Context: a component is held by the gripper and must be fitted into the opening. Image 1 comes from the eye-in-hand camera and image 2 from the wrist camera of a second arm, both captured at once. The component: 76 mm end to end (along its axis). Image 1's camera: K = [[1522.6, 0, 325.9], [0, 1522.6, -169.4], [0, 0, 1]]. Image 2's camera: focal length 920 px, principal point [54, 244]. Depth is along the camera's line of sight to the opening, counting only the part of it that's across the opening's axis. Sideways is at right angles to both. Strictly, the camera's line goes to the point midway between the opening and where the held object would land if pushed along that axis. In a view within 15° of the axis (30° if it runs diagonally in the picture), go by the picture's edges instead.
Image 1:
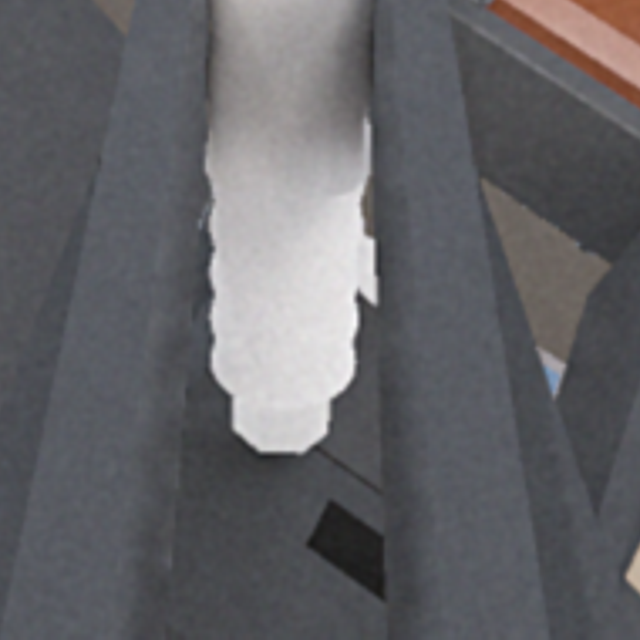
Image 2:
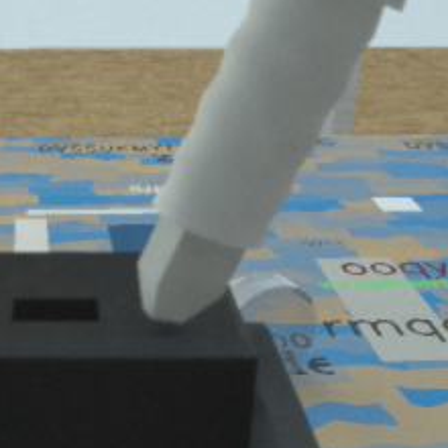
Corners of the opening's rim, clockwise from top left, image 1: [329, 497], [415, 558], [393, 609], [305, 545]
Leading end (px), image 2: [162, 315]
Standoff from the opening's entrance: 1 mm
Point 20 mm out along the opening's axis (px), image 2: [55, 127]
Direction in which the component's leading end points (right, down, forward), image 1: [-0.03, 0.86, 0.52]

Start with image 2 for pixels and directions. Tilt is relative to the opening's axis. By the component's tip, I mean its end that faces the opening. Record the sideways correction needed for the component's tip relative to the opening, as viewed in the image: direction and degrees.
Right, 22°
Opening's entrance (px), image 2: [55, 309]

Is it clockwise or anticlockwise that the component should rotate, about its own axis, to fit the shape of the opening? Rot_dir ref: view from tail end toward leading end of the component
Clockwise

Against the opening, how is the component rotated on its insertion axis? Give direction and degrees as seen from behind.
Anticlockwise 23°
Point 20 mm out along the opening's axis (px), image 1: [456, 446]
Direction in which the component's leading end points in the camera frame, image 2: [-0.37, 0.86, 0.36]
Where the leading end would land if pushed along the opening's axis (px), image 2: [161, 325]
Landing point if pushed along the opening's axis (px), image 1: [276, 448]
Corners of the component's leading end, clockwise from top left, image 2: [143, 307], [172, 312], [181, 322], [151, 318]
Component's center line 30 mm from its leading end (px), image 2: [300, 39]
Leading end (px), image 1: [281, 442]
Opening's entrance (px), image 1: [360, 552]

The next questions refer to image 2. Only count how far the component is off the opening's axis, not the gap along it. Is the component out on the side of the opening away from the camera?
No

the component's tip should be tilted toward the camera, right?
no

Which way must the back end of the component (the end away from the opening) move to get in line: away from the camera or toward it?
Toward it
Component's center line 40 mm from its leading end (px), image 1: [289, 105]

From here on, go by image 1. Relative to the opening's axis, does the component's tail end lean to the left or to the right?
Left

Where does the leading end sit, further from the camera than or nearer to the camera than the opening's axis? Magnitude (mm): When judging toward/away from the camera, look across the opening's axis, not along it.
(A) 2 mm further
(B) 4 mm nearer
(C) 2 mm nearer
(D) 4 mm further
A

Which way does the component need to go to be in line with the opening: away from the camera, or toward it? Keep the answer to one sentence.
It needs to go toward the camera.
